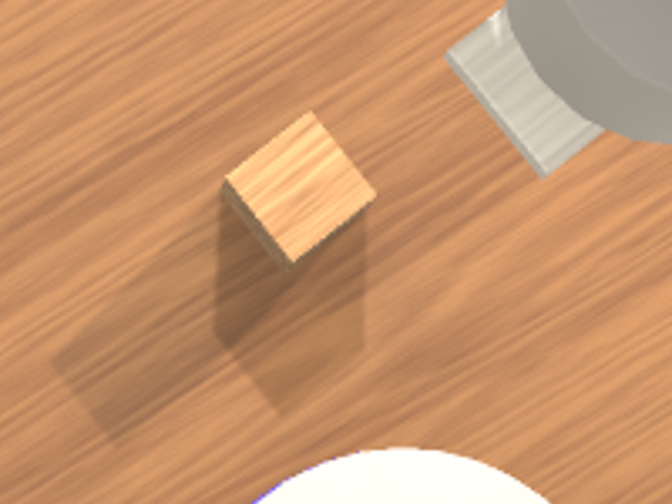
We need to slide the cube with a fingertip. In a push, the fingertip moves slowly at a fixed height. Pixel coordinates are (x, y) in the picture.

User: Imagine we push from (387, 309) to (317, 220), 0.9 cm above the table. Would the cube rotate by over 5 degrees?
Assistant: No.
